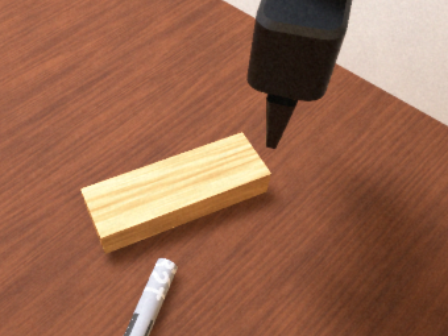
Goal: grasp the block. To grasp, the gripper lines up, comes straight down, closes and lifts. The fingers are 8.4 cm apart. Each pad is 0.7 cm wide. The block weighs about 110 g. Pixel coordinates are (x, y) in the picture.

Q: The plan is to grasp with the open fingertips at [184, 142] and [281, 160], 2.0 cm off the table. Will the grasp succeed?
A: No
